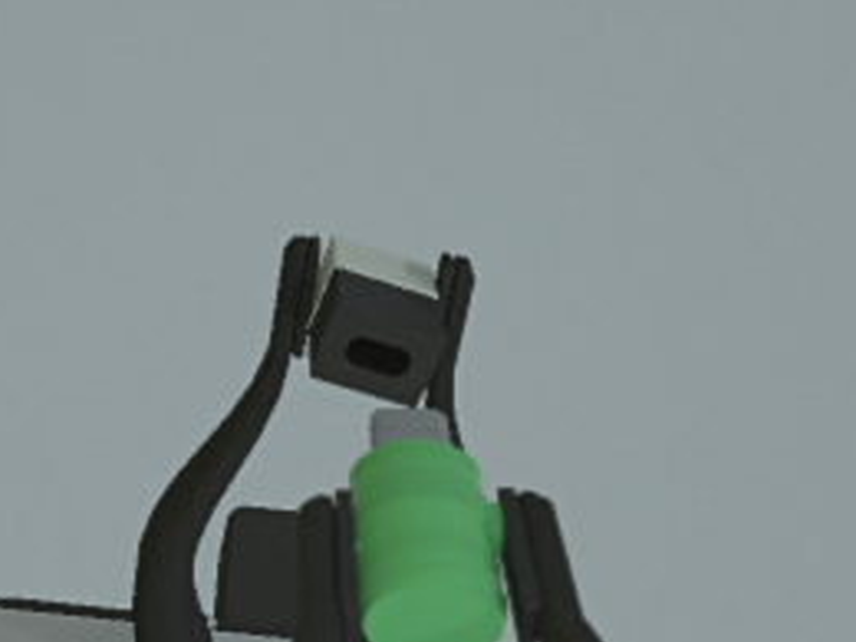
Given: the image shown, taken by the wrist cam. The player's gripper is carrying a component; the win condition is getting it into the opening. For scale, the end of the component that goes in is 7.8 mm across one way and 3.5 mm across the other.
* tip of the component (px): (407, 422)
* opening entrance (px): (377, 358)
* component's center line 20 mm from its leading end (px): (422, 538)
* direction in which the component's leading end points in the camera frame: [0.00, -0.53, 0.85]
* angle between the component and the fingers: 0 deg
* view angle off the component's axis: 32 deg
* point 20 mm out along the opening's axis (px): (385, 436)
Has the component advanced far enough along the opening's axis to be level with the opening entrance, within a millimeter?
no
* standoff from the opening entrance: 48.1 mm
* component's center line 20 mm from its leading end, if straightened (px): (422, 538)
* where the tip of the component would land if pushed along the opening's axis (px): (381, 226)
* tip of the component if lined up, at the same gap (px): (400, 574)
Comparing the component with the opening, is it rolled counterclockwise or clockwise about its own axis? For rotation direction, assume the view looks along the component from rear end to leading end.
counterclockwise
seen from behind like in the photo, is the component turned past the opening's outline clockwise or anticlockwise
anticlockwise
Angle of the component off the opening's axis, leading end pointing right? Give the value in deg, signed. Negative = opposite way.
0
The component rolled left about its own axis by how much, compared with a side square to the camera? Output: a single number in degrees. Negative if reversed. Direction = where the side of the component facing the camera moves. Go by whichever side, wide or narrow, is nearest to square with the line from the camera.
-11
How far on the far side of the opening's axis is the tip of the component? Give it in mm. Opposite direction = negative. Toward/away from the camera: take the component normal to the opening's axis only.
-19.5
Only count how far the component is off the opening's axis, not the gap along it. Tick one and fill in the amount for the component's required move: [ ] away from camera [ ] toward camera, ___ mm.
Away from camera, 19.5 mm
